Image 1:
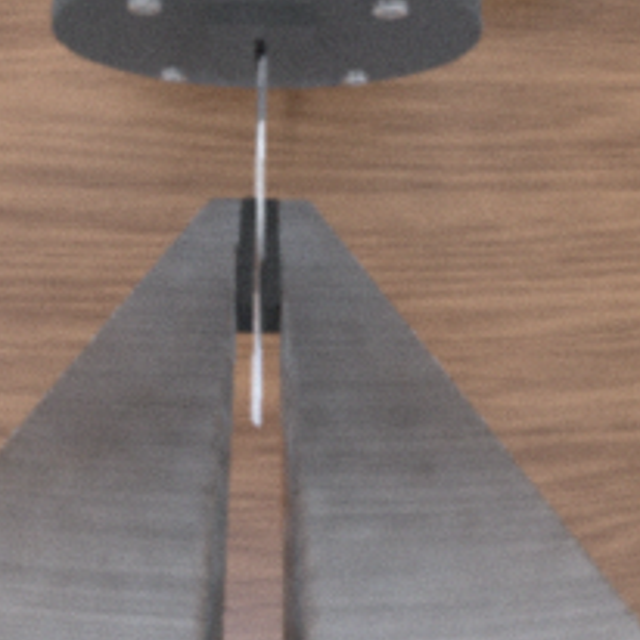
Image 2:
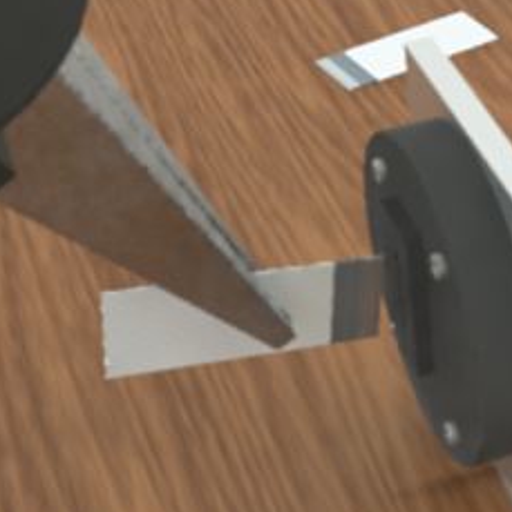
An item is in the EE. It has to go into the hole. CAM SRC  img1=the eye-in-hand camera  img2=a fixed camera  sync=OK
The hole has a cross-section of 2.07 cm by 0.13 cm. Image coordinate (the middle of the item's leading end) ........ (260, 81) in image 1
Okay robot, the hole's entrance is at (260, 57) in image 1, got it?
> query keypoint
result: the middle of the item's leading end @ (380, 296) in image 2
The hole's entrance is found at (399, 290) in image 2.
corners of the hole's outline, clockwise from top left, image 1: (256, 39), (265, 39), (264, 72), (256, 72)
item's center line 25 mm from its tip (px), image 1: (258, 236)
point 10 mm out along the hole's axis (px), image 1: (259, 118)
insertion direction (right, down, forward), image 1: [0.01, -0.99, 0.11]
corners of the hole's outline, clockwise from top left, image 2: (394, 247), (396, 251), (404, 331), (402, 328)
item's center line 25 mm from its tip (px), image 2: (255, 314)
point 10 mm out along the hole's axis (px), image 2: (351, 303)
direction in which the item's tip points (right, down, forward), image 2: [0.88, -0.16, 0.44]
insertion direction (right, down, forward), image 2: [0.90, -0.26, 0.35]
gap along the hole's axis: 4.0 mm
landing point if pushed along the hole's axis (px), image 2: (399, 291)
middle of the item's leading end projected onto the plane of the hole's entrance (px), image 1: (261, 57)
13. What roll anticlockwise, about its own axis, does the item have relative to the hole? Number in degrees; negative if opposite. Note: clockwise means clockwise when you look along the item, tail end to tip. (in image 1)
-2
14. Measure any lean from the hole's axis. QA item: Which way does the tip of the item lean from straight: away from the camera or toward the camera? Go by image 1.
The tip leans 8° away from the camera.
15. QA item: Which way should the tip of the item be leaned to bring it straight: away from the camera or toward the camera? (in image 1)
The tip should be leaned 8° toward the camera.
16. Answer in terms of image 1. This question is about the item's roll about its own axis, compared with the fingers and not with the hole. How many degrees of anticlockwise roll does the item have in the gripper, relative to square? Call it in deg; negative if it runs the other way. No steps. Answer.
-2
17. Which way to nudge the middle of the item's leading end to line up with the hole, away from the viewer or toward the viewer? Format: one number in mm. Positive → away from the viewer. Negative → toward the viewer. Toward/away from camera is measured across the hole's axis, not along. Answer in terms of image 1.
-0.2
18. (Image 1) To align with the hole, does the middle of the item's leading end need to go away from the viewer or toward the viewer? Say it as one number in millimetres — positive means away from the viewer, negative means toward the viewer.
-0.2
